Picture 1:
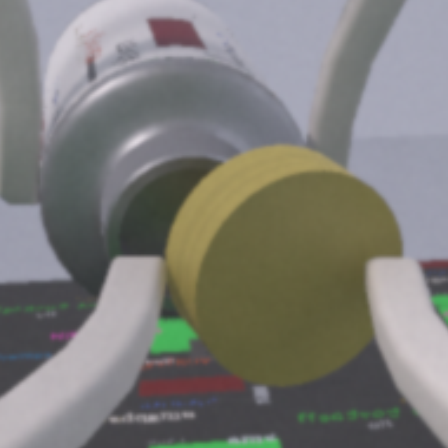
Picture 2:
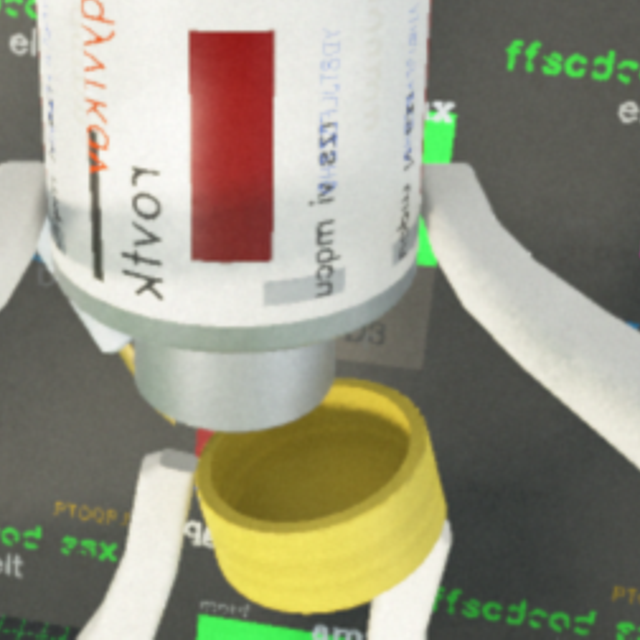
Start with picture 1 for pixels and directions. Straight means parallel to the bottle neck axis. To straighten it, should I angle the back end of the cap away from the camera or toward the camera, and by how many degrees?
Toward the camera, 5.4 degrees
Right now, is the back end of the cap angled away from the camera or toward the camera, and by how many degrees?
Away from the camera, 5.4 degrees
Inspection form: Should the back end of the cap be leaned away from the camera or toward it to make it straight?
The back end should be leaned 5.4° toward the camera.
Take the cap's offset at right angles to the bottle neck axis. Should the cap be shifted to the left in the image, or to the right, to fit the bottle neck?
It should be shifted to the left.
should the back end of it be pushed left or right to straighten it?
left
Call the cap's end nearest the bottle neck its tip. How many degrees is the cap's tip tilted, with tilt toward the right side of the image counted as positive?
-13.4°
